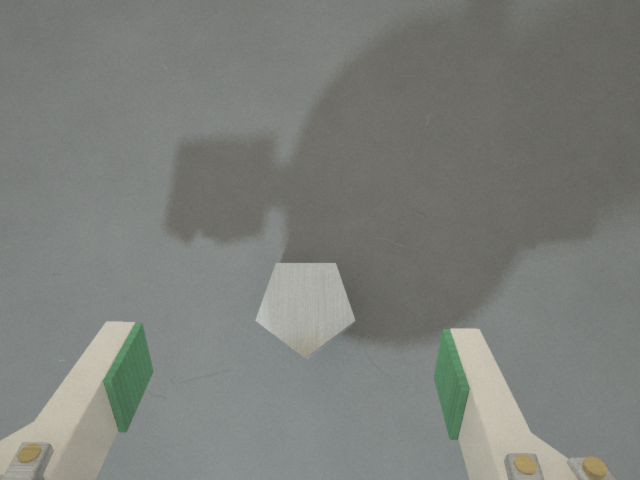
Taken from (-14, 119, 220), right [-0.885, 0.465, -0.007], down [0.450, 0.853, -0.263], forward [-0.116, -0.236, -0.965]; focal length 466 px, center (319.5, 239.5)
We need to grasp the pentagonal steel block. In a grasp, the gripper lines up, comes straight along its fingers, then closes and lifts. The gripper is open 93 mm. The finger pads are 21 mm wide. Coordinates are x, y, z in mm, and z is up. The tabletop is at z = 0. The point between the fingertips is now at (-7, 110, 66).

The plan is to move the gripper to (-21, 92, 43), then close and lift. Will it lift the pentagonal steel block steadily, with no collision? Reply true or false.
false
